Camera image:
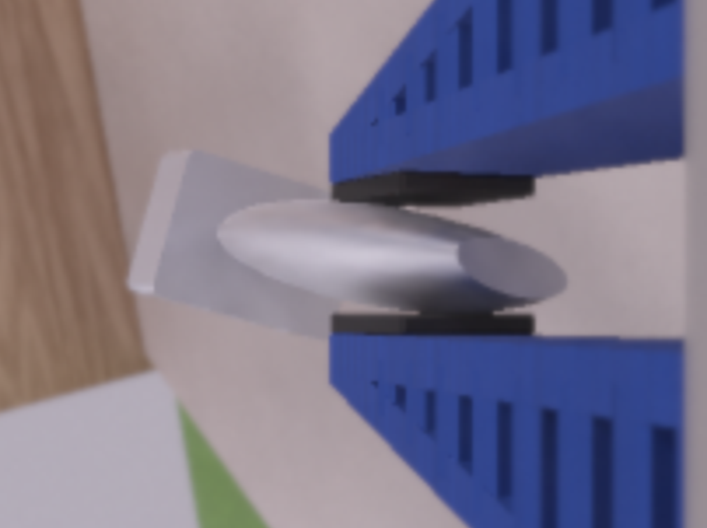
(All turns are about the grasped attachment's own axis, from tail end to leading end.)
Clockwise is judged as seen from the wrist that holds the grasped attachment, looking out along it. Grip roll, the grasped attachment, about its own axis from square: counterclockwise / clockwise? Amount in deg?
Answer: 15° clockwise
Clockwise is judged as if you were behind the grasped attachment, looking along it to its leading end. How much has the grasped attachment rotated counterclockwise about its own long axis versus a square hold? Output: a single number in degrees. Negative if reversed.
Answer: -15
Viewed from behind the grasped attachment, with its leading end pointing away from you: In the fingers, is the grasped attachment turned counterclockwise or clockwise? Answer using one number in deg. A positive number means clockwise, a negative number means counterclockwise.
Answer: 15
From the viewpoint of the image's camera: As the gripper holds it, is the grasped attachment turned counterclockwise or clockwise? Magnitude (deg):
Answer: 15° clockwise
